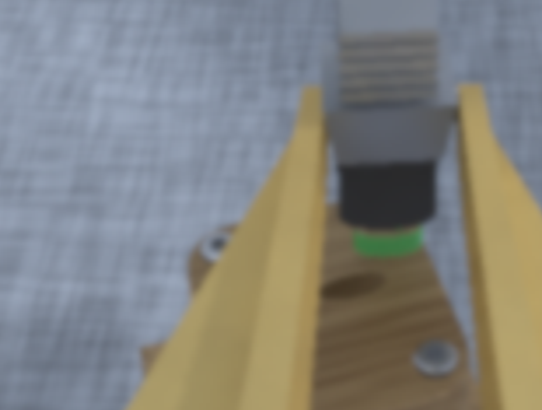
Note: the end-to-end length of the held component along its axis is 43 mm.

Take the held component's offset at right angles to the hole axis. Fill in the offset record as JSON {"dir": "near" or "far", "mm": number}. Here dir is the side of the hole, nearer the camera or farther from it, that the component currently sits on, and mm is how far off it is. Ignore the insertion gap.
{"dir": "far", "mm": 5.3}
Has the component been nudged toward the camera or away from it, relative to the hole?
Away from it
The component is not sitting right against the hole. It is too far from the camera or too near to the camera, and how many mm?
Too far from the camera, by 5.3 mm.
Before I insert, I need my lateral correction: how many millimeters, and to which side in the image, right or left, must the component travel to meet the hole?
5.2 mm, left
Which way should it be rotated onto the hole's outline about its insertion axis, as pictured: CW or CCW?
CCW
